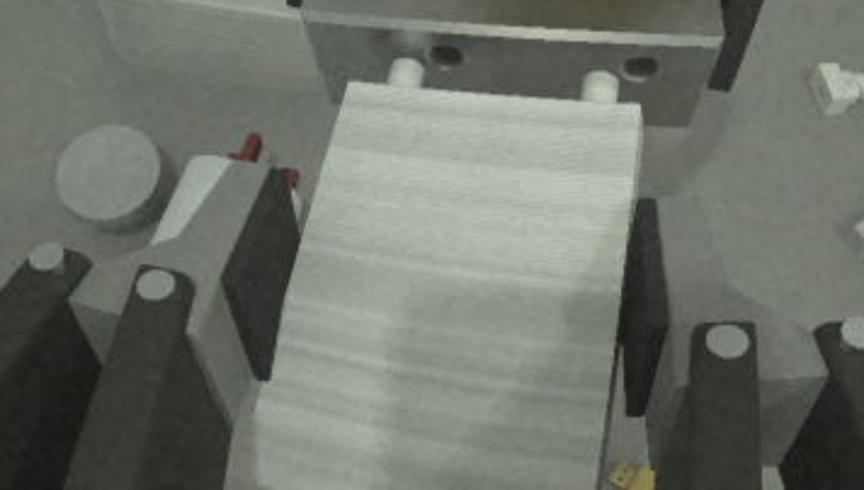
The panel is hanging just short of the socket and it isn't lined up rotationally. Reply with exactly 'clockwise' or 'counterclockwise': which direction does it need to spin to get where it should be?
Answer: clockwise
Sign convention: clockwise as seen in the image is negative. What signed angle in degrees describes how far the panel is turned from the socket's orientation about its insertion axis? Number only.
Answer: 9
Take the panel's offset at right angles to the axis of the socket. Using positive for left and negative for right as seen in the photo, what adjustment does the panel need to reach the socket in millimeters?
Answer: -6.3 mm
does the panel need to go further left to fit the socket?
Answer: no
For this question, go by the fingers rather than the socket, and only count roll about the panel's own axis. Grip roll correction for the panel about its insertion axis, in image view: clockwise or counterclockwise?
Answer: clockwise
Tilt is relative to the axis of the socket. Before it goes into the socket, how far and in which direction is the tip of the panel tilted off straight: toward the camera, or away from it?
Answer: 6° toward the camera
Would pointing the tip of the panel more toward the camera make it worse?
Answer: Yes
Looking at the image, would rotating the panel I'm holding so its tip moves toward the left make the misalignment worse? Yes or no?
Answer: No
